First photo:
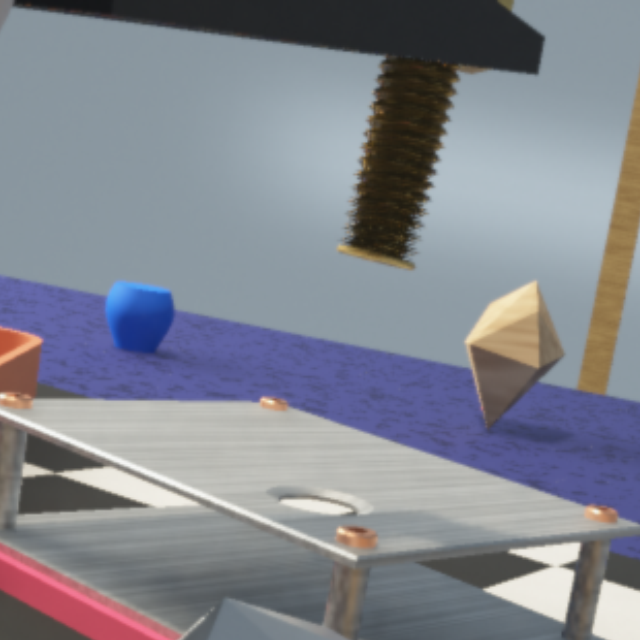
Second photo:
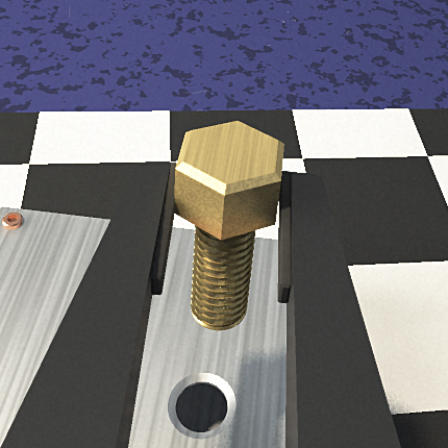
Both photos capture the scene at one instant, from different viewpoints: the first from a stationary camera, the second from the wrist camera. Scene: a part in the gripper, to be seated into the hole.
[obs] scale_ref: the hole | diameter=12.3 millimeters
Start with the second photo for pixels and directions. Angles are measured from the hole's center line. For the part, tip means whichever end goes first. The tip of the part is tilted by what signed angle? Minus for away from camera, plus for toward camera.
+6°

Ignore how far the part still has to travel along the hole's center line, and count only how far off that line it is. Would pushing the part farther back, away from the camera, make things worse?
Yes

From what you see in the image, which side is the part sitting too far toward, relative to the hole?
The right
